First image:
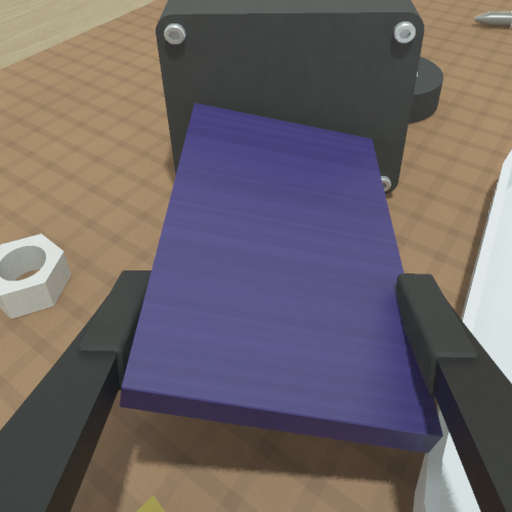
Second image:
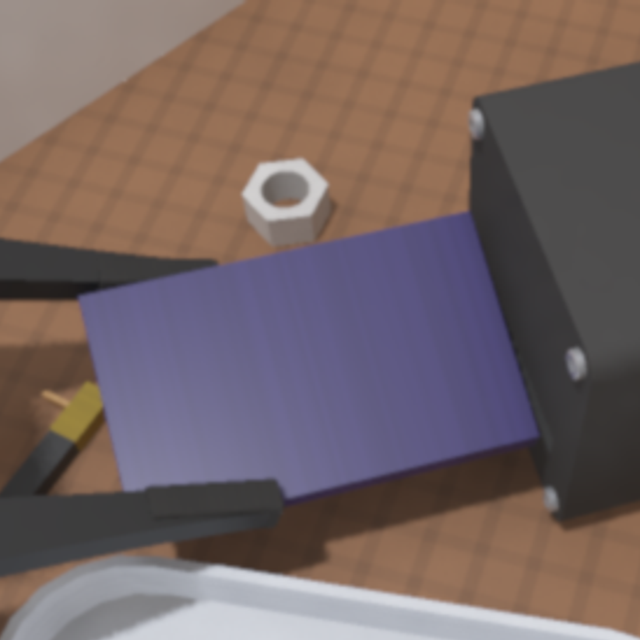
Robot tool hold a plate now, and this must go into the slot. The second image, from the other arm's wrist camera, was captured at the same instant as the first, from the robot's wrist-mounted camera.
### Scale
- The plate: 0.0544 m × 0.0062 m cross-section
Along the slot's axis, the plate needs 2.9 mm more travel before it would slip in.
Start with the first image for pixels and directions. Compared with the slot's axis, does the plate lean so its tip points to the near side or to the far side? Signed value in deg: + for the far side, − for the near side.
0

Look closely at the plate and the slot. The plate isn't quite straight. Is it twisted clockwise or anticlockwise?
clockwise

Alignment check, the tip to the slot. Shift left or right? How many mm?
Left, 0.1 mm

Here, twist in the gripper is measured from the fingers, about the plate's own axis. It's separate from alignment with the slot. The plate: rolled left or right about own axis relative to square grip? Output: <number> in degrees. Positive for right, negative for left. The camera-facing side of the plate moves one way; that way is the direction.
+13

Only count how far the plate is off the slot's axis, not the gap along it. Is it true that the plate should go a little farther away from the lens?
Yes

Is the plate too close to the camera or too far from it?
Too close
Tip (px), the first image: (282, 129)
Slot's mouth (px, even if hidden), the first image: (281, 146)
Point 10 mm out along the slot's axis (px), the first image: (282, 166)
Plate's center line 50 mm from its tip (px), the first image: (282, 254)
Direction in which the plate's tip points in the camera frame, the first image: [0.04, -0.57, 0.82]
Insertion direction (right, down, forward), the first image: [0.03, -0.58, 0.82]
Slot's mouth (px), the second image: (512, 347)
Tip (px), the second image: (502, 326)
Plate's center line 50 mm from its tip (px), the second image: (280, 378)
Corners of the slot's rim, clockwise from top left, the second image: (477, 246), (553, 438), (550, 454), (476, 265)
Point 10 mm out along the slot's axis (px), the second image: (470, 357)
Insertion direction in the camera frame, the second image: [0.96, -0.26, 0.13]
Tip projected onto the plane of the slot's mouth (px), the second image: (515, 323)
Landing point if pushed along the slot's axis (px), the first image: (281, 123)

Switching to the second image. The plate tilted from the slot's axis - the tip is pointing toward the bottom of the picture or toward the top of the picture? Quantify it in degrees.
0 degrees
